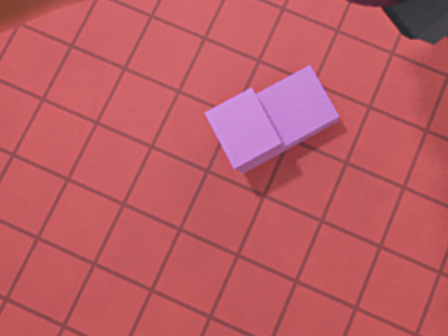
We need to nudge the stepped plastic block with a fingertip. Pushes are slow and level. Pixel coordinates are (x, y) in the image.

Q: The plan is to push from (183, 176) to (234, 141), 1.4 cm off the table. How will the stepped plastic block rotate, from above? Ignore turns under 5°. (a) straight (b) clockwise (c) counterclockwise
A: a
